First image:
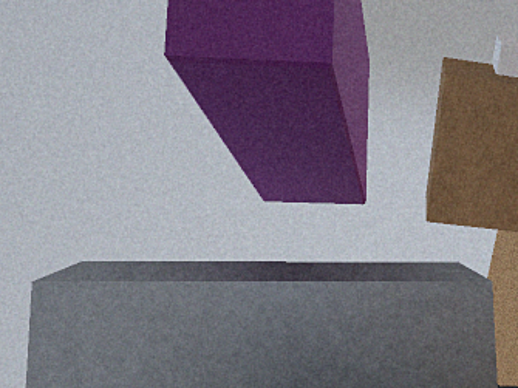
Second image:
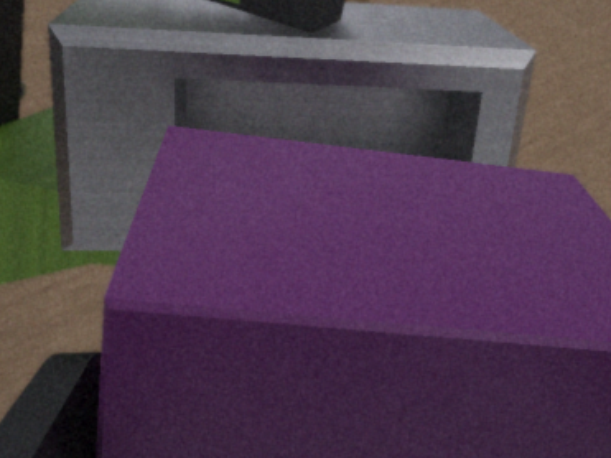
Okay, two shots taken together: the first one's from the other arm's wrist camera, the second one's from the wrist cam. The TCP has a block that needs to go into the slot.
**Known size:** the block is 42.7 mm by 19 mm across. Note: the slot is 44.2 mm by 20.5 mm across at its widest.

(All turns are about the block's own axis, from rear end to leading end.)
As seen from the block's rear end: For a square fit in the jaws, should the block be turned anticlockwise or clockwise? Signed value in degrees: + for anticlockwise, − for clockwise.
11
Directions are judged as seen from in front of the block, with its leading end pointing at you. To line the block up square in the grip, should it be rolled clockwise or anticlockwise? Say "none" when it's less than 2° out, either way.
clockwise
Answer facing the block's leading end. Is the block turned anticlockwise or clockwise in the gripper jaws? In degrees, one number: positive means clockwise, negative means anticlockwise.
-11
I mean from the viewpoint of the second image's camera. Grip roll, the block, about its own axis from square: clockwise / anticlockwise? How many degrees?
11° clockwise
